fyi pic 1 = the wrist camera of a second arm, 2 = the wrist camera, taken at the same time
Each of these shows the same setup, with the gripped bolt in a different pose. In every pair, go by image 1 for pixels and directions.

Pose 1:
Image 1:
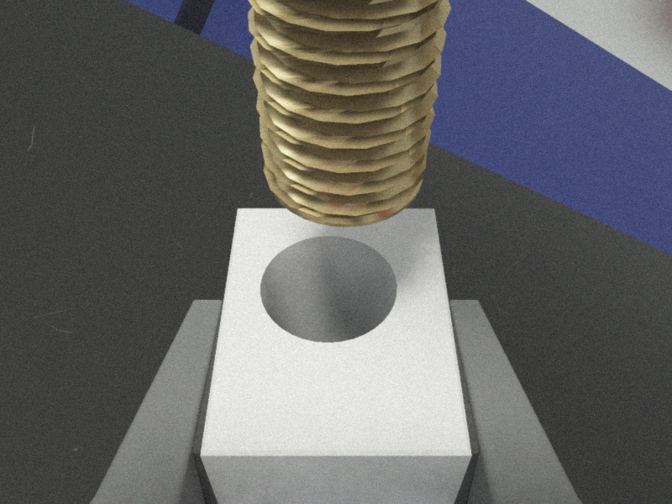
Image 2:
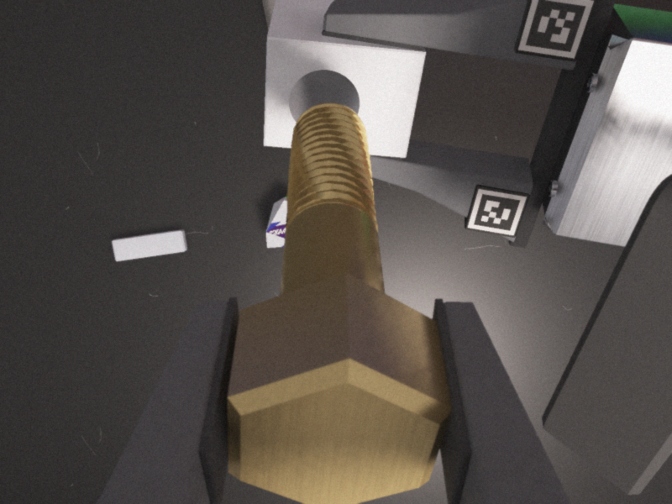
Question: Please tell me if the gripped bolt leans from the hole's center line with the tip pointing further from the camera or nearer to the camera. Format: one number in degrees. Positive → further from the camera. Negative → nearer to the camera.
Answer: 1

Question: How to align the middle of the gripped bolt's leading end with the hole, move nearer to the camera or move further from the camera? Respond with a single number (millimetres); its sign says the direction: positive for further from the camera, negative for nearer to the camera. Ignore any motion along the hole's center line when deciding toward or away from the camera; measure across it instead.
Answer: 1

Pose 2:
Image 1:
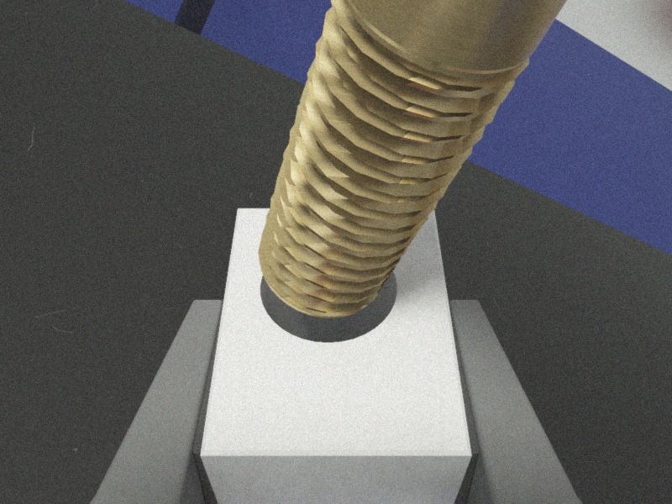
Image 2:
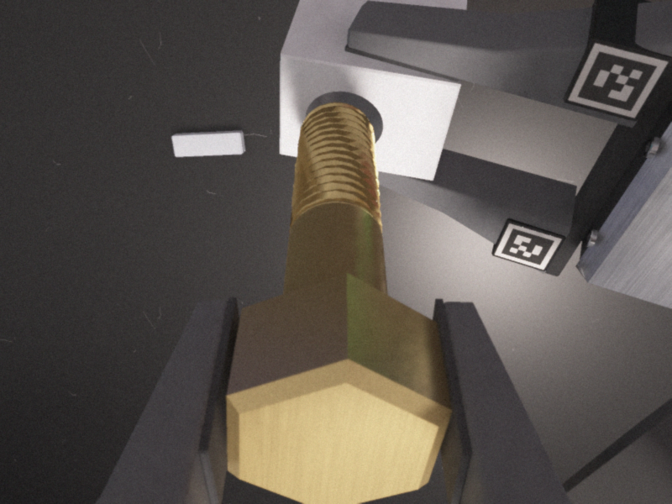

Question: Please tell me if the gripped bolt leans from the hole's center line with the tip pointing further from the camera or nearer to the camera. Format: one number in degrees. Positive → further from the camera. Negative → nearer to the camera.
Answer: 8

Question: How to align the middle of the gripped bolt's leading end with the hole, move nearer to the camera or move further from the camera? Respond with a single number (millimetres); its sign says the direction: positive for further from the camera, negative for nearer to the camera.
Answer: -1

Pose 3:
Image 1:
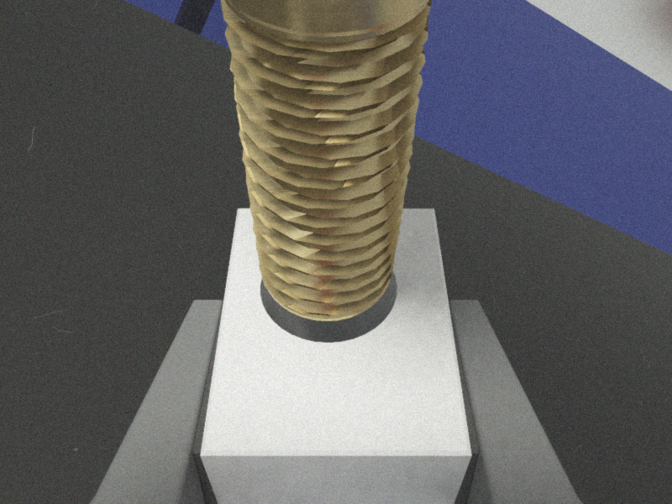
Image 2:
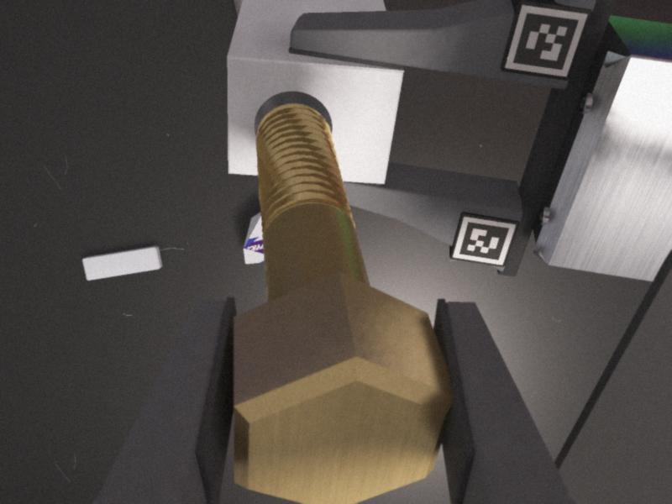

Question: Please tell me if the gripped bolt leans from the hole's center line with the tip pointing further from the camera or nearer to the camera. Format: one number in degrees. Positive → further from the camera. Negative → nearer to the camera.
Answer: 6
